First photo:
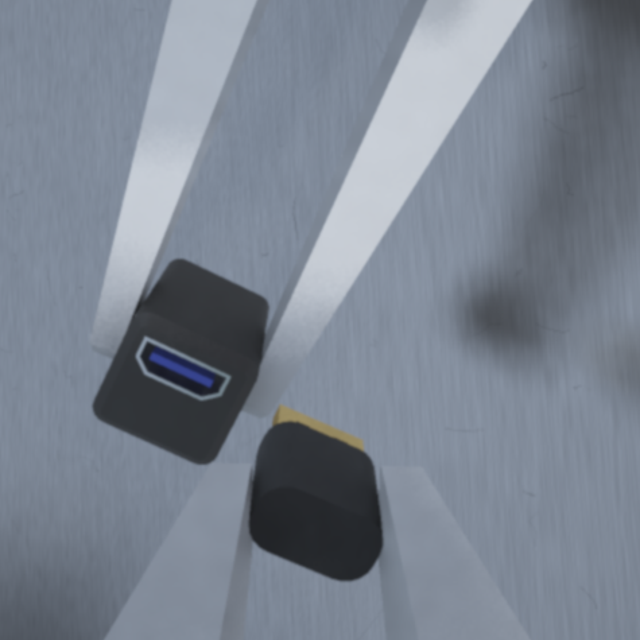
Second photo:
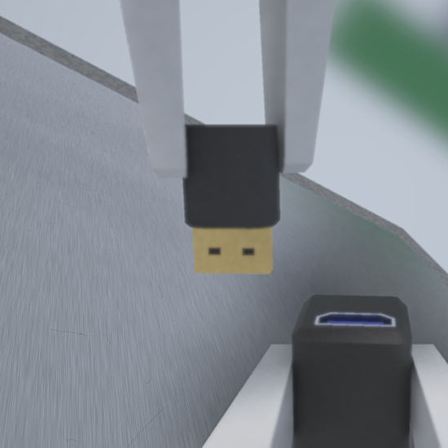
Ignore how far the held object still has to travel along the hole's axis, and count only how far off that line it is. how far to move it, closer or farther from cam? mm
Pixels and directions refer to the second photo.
farther, 2 mm

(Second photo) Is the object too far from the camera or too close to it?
Too close to the camera, by 2 mm.

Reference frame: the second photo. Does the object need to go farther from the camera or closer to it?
Farther from the camera, by 2 mm.

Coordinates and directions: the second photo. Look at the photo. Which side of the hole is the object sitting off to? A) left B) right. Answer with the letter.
A

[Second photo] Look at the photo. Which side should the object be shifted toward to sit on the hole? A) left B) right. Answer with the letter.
B
